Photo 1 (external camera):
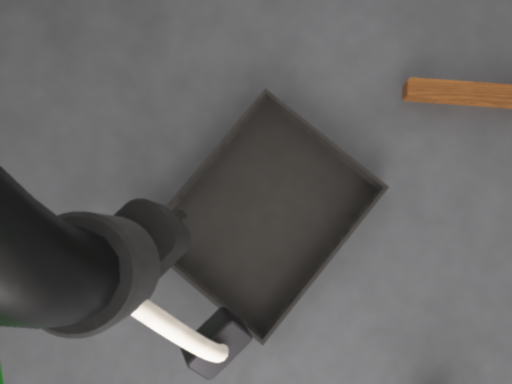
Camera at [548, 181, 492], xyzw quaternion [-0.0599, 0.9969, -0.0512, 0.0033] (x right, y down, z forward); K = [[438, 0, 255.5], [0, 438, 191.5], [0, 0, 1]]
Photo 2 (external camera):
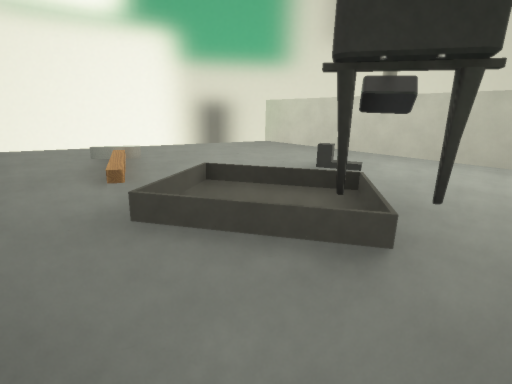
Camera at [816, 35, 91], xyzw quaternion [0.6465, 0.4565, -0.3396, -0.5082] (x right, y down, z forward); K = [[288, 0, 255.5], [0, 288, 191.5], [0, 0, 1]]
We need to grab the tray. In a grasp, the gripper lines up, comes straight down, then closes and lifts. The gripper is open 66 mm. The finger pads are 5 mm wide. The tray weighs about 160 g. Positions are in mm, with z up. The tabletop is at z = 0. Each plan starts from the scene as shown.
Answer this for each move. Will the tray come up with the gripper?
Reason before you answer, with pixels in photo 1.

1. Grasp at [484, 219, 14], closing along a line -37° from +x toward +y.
Open fingertips: [288, 258] and [333, 302]
Their height above the table: 14 mm
Way in: clear.
The fingers overlap it by 12 mm from their tips.
Width at the pads: 3 mm
Once gripped, the pads press on it about 5° from head-on.
Weight: about 160 g
Center of mass: [263, 214], 87 mm horizontally from the middle of where it's gripped
The pads can hold that.
Answer: Yes

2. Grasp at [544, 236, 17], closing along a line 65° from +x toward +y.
Open fingertips: [237, 316] and [270, 263]
Their height above the table: 17 mm
Way in: a finger hits the tray at [235, 318].
Answer: No

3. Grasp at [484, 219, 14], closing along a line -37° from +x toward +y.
Open fingertips: [288, 258] and [333, 301]
Their height above the table: 14 mm
Way in: clear.
The fingers overlap it by 12 mm from their tips.
Width at the pads: 3 mm
Once gripped, the pads press on it about 5° from head-on.
Weight: about 160 g
Center of mass: [263, 214], 87 mm horizontally from the middle of where it's gripped
The pads can hold that.
Answer: Yes
